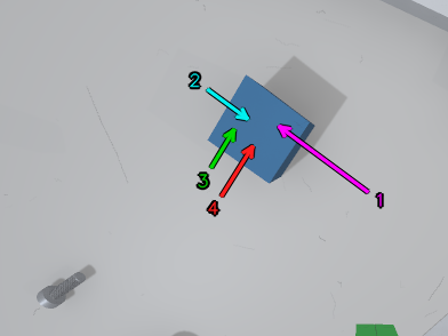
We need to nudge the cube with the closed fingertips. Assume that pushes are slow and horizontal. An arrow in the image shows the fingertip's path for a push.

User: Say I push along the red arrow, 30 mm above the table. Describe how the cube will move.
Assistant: It slides along with almost no turn.
